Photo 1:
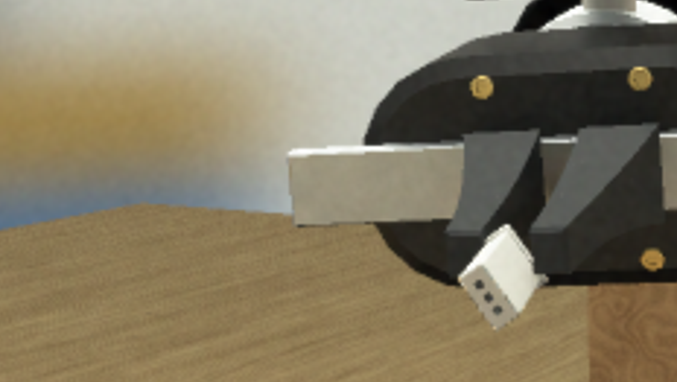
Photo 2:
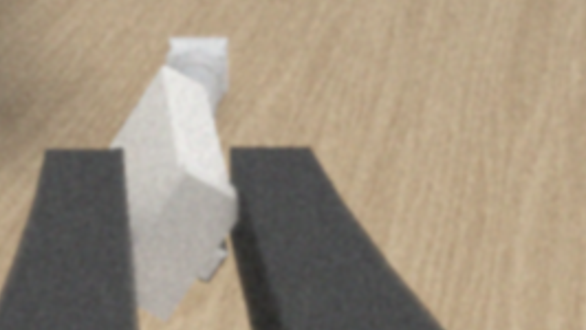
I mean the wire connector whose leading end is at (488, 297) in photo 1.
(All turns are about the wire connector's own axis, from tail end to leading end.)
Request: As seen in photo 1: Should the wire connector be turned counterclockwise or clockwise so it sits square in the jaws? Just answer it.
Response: clockwise
